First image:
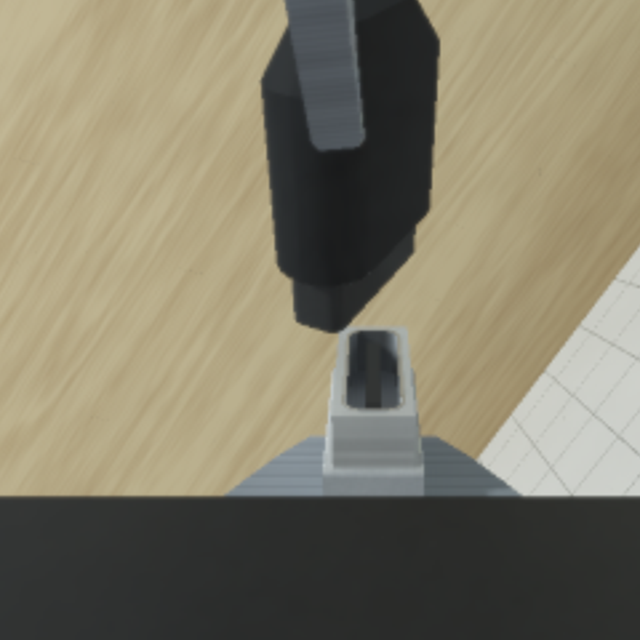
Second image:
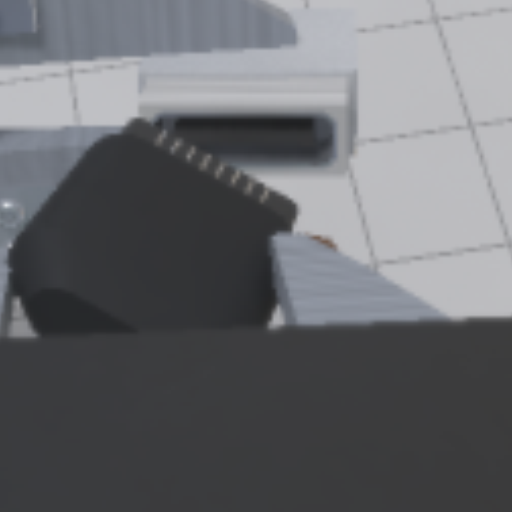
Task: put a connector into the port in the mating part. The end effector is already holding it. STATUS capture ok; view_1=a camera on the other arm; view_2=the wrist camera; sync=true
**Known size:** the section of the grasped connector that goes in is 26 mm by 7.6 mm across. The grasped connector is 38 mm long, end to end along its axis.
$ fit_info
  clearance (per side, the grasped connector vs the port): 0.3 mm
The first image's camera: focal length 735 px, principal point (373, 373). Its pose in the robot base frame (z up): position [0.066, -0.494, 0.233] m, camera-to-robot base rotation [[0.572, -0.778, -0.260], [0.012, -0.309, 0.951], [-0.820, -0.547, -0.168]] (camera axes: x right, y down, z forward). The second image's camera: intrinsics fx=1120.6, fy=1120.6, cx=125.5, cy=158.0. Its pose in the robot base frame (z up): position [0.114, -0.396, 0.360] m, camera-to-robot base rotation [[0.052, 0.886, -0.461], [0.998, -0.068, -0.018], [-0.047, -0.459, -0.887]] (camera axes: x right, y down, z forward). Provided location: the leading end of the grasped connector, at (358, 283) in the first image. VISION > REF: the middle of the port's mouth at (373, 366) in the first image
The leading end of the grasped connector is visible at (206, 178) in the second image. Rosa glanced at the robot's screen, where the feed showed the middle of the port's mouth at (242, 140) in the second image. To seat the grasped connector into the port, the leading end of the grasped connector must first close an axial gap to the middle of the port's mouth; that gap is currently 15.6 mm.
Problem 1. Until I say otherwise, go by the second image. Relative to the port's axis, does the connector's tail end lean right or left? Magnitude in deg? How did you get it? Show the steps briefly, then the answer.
Leading end at (206, 178)
30 mm back along its center line: (131, 305)
If it were straight, that would be at (179, 308)
The difference has a component of 48.1 px left
At about 8.85 px/mm, that's 48.1 / 8.85 = 5.4 mm
Its tail end leans asin(5.4 / 30) = 10° that way, so its leading end points right
Answer: Left, 10°

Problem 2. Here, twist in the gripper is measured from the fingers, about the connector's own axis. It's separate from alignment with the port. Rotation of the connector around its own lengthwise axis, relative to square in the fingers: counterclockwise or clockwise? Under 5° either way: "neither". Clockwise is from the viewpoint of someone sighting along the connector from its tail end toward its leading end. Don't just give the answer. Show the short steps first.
Across its leading end, its midline runs from (122, 133) to (291, 225)
Square in the fingers, that would run from (116, 166) to (301, 192)
So it's rolled about 24° clockwise
Answer: Clockwise

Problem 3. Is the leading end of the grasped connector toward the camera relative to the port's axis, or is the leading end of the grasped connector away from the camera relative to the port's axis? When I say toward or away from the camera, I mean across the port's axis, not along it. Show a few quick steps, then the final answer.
The second image: leading end at (206, 178), port at (242, 140)
The first image: leading end at (358, 283), port at (373, 366)
Let g be the gap along the axis, d the offset away from the second image's camera, and s the offset to the right in the second image
s ≈ -4.0 mm
In the second image it looks 5.9 mm out along the axis: 0.46 g + 0.89 d + 0.02 s = 5.9
In the first image it looks 12.1 mm out along the axis: 0.88 g - 0.09 d + 0.46 s = 12.1
Solving: g = 15.7 mm, d = -1.4 mm
Answer: Toward

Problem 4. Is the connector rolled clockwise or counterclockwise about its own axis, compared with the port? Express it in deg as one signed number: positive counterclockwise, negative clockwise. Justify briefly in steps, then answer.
Across its leading end, its midline runs from (122, 133) to (291, 225)
Matched to the port, that would run from (117, 169) to (301, 188)
So it's rolled about 27° clockwise
Answer: -27

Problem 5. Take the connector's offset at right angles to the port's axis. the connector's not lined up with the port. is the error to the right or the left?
to the left

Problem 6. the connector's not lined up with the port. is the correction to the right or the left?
to the right

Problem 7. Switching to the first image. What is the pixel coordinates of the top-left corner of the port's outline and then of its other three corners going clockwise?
(350, 331), (396, 331), (401, 409), (345, 409)

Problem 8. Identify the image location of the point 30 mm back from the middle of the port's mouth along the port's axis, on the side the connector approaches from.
(373, 178)

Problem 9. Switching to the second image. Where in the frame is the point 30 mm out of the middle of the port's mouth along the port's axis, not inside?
(224, 250)

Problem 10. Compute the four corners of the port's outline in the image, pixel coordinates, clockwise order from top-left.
(152, 115), (333, 115), (333, 165), (155, 164)

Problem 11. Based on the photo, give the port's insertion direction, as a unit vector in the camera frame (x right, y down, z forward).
[0.17, -0.47, 0.87]

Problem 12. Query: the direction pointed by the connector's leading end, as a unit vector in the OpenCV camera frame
[0.34, -0.47, 0.81]

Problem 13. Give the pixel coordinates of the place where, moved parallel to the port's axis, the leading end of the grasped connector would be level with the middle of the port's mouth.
(217, 127)

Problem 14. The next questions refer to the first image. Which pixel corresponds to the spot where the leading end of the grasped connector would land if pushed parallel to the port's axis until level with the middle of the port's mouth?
(359, 377)

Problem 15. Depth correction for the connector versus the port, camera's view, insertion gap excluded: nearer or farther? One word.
farther

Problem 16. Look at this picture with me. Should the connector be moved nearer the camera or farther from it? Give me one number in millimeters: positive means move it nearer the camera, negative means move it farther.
-3.6 mm
